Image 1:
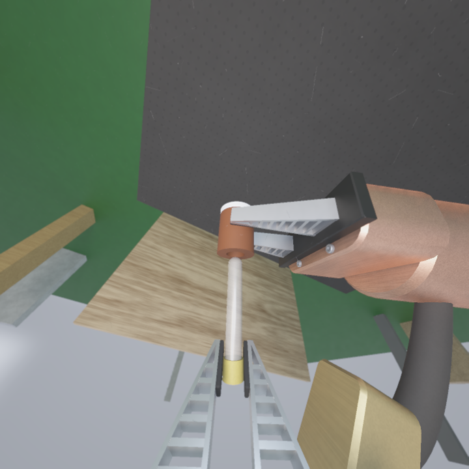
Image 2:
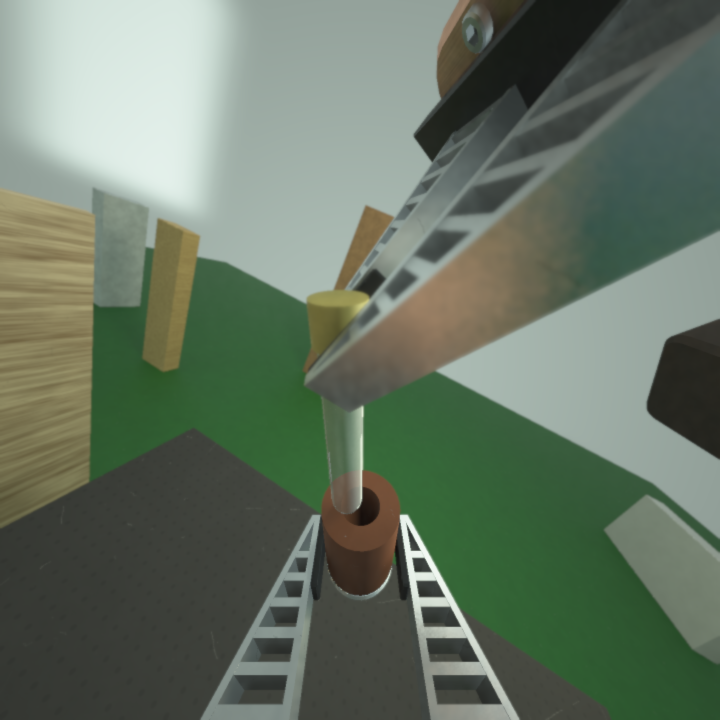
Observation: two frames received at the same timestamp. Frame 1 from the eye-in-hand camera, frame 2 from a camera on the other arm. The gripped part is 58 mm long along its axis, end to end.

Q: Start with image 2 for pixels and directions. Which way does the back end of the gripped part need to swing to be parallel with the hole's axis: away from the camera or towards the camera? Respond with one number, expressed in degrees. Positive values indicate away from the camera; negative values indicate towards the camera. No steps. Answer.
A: 1

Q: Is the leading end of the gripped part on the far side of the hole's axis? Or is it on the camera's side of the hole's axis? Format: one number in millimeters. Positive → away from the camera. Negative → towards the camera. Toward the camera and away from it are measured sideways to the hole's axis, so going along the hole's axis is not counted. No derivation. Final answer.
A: 0

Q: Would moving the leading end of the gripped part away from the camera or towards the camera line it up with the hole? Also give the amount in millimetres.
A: 0 mm
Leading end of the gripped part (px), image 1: (235, 257)
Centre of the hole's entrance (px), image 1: (235, 254)
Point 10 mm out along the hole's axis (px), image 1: (234, 271)
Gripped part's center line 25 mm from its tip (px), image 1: (234, 301)
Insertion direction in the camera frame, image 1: [0.04, -0.91, 0.42]
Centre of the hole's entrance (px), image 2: (360, 504)
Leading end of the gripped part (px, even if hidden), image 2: (347, 504)
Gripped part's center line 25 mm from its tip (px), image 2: (344, 442)
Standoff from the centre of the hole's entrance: 1 mm
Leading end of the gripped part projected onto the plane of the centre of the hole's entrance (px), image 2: (347, 506)
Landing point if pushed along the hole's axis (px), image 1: (235, 256)
